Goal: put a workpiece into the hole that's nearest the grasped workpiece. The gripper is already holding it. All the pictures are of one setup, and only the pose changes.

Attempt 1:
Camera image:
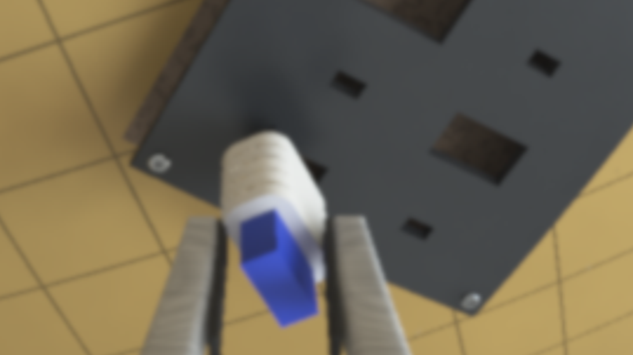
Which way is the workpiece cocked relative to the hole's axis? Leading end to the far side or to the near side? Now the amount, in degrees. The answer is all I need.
Far side, 1 degree
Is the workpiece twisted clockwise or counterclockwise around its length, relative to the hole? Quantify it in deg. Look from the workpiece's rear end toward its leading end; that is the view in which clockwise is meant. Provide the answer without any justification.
Clockwise, 34 degrees
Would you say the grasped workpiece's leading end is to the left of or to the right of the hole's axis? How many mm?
Left, 3.8 mm
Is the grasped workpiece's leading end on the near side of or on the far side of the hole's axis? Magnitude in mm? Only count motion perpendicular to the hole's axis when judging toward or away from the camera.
Near side, 5.9 mm
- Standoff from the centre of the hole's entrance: 0.9 mm

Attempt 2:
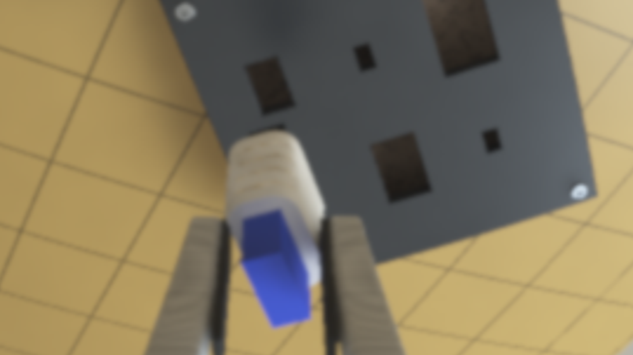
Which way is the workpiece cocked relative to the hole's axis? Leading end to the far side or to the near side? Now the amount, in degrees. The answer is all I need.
0 degrees
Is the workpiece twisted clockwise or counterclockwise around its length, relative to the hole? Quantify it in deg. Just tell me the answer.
Counterclockwise, 1 degree
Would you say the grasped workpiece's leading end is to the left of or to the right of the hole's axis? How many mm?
Right, 2.2 mm
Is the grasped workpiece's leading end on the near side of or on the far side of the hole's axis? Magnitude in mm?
Near side, 0.9 mm
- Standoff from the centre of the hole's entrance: 32.1 mm

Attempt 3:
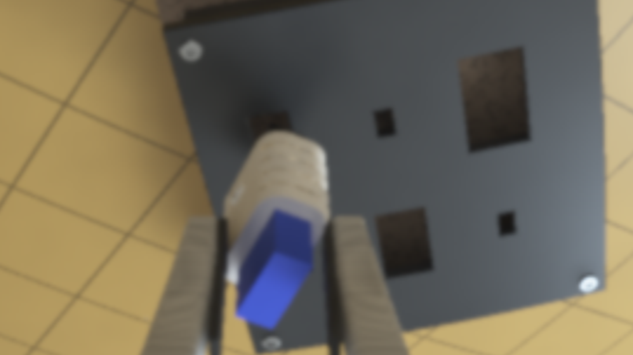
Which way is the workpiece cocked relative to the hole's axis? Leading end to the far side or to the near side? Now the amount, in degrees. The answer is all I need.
0 degrees
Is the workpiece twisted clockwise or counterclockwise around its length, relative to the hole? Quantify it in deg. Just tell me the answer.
Clockwise, 36 degrees
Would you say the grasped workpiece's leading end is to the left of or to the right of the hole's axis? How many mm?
Right, 0.1 mm
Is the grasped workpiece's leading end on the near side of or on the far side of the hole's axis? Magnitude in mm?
0.0 mm
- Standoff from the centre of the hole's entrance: 2.4 mm

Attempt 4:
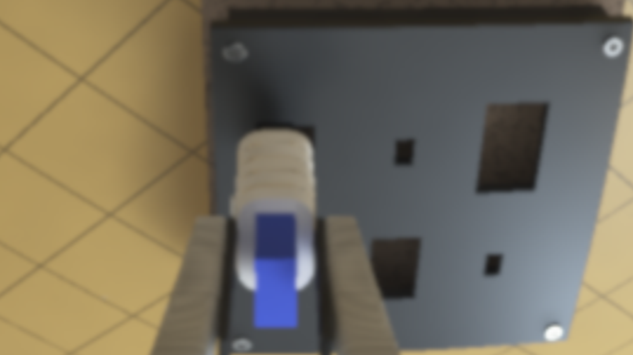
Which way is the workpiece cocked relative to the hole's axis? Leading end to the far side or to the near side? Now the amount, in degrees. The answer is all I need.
Near side, 1 degree
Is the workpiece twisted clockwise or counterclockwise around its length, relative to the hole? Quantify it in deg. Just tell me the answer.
0 degrees
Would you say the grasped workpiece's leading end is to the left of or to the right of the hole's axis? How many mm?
Left, 4.3 mm
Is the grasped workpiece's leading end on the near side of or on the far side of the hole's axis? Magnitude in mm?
Near side, 4.5 mm
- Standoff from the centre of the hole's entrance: 2.2 mm
